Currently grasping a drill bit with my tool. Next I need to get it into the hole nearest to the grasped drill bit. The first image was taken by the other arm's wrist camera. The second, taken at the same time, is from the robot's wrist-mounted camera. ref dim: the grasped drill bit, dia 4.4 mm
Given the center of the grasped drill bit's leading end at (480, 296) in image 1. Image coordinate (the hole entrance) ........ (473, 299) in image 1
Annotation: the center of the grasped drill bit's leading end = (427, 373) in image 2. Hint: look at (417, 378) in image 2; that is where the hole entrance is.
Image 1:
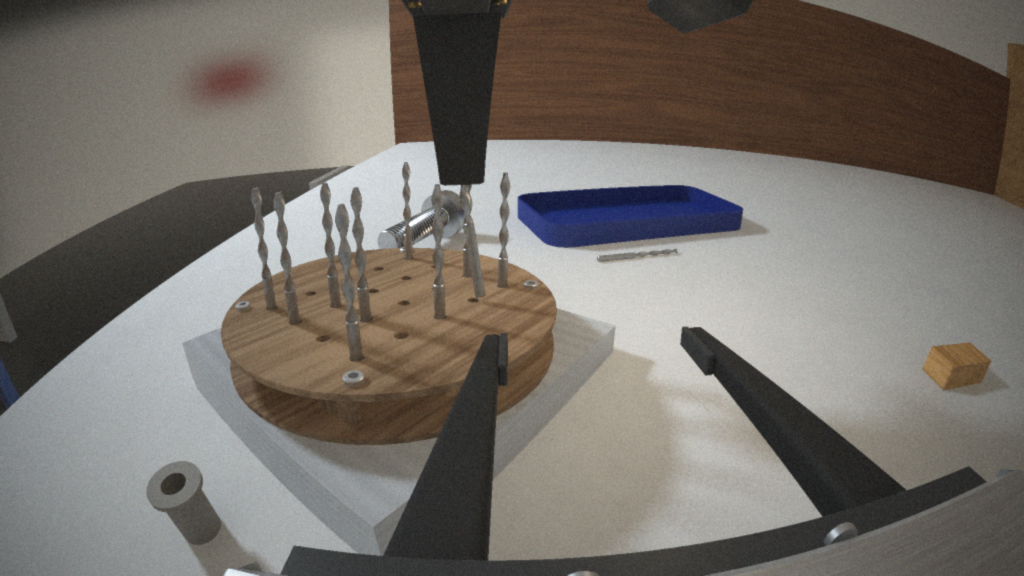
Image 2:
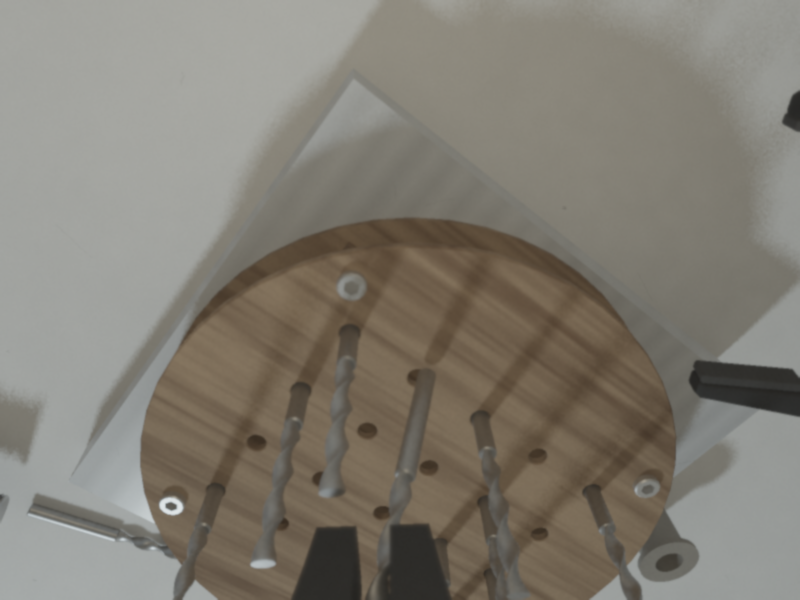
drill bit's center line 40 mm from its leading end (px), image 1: (465, 201)
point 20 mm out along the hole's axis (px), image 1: (473, 254)
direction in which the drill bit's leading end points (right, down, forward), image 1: [0.15, 0.97, 0.19]
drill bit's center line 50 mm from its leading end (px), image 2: (385, 565)
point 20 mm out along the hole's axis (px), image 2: (421, 429)
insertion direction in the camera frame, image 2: [-0.02, -0.45, 0.89]
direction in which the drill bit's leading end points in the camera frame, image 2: [0.18, -0.58, 0.79]
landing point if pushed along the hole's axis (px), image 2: (426, 368)
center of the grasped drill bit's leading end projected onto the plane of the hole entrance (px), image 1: (480, 302)
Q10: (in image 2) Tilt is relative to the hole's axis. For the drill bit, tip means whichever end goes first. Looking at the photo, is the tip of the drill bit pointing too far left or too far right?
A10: It's pointing too far right.
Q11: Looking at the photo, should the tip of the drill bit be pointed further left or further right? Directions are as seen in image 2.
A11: It should be pointed further left.
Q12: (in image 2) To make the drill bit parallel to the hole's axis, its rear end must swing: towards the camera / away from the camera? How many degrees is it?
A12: towards, 9°
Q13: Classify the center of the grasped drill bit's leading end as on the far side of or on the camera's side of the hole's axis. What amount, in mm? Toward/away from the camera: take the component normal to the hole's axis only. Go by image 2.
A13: camera's side, 2.7 mm
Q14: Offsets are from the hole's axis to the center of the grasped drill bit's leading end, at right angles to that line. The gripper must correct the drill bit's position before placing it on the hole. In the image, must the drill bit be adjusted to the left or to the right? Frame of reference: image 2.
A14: To the left
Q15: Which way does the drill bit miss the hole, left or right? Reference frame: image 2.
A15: right
